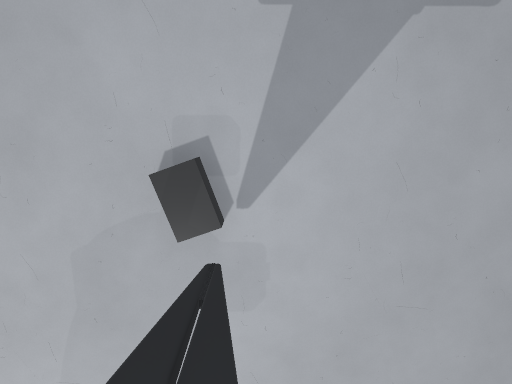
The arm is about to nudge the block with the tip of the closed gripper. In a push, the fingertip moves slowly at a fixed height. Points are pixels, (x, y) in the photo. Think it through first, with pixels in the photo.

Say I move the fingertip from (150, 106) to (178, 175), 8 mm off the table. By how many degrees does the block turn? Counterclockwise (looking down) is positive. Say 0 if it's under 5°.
Center of mass: (188, 199)
The line of the push goes through the center of mass.
That leaves almost no lever to turn it.
Answer: 0
